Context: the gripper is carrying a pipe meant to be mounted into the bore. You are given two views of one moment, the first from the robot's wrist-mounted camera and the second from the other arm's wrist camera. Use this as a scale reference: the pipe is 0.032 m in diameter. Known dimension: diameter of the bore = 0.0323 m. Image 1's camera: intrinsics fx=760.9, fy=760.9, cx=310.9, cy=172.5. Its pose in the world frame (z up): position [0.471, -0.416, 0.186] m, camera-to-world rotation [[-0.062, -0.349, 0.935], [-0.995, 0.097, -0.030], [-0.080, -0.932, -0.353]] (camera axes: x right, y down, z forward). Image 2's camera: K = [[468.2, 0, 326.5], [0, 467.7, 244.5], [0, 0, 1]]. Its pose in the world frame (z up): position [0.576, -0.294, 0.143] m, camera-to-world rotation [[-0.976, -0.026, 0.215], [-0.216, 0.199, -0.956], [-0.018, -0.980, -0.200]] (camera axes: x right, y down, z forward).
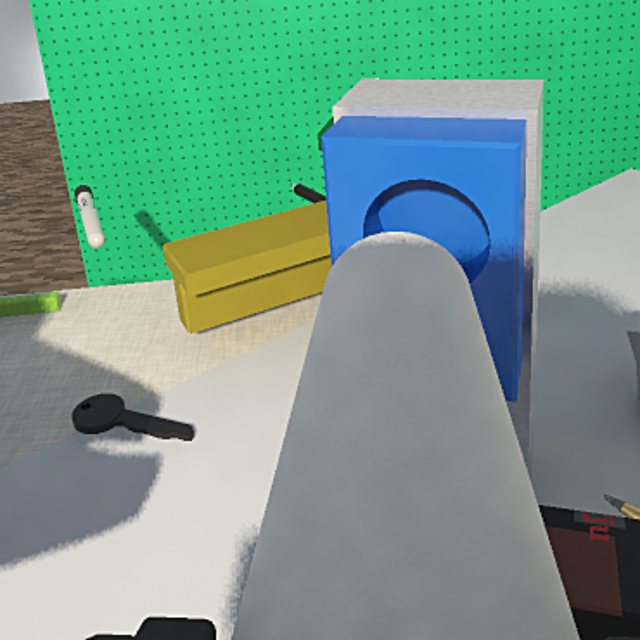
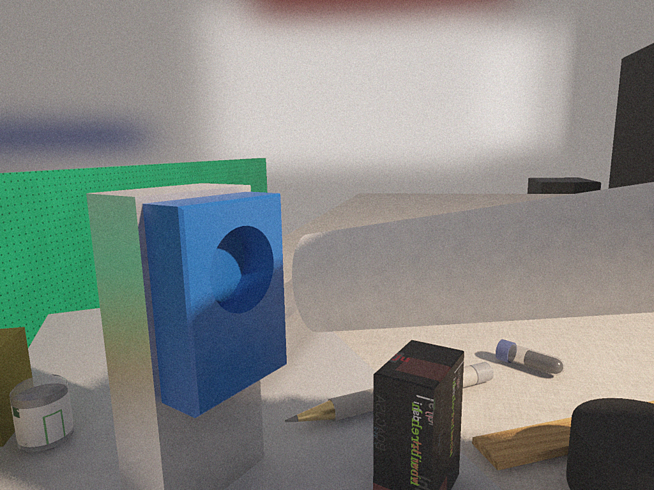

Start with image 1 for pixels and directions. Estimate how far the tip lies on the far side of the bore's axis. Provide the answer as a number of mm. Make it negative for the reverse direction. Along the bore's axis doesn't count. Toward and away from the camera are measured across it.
0
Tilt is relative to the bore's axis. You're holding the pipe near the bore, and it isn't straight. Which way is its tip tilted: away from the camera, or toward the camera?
away
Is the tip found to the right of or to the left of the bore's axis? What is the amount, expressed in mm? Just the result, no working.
0 mm
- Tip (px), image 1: [396, 303]
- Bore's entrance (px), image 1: [424, 238]
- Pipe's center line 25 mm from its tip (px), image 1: [397, 351]
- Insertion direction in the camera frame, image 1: [0.32, -0.36, 0.88]
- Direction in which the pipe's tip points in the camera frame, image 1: [0.10, -0.18, 0.98]
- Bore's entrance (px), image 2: [244, 269]
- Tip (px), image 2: [315, 282]
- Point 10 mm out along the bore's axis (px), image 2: [264, 273]
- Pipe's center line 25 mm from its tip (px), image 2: [389, 274]
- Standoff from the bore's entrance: 32 mm
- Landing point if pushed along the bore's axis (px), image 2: [244, 269]
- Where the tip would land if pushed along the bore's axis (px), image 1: [424, 238]
